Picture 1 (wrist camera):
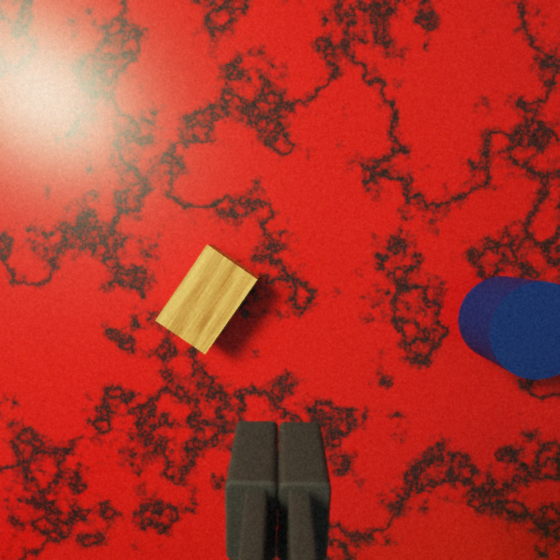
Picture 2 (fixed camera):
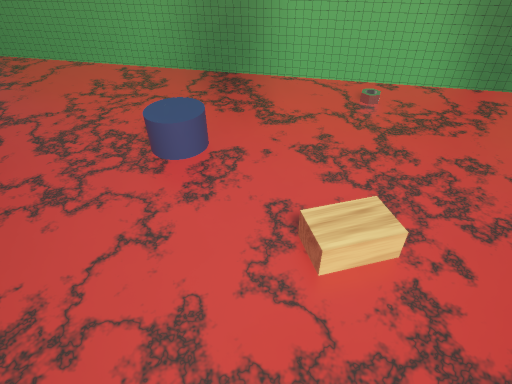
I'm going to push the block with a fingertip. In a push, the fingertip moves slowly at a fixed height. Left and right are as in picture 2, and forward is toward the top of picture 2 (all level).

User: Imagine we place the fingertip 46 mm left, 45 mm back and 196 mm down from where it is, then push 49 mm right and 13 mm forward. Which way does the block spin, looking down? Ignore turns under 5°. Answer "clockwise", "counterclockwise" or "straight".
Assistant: clockwise
